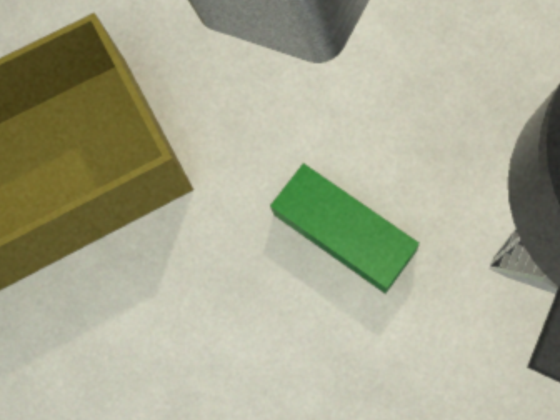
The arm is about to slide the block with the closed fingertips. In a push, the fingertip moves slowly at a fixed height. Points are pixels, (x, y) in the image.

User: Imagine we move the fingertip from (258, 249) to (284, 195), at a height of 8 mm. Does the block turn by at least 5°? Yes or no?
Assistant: Yes
